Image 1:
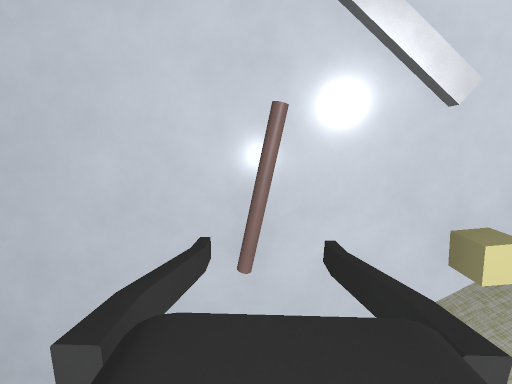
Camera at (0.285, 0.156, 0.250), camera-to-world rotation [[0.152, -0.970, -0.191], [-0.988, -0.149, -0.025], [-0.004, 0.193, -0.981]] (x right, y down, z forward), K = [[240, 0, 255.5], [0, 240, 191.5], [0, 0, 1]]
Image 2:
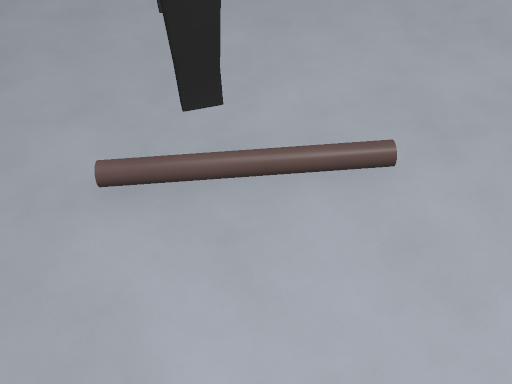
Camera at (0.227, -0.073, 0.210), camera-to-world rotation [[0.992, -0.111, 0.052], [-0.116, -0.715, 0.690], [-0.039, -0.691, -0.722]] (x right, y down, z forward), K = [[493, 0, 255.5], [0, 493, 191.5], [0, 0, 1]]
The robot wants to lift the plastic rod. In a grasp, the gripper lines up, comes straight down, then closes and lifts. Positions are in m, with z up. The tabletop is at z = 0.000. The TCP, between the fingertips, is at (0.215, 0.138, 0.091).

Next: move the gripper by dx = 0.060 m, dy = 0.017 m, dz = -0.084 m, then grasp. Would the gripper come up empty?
No.

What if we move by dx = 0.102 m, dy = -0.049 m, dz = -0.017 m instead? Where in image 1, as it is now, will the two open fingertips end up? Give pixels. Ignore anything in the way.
(301, 113) and (415, 116)

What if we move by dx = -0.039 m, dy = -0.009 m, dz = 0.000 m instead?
(217, 299) and (325, 302)
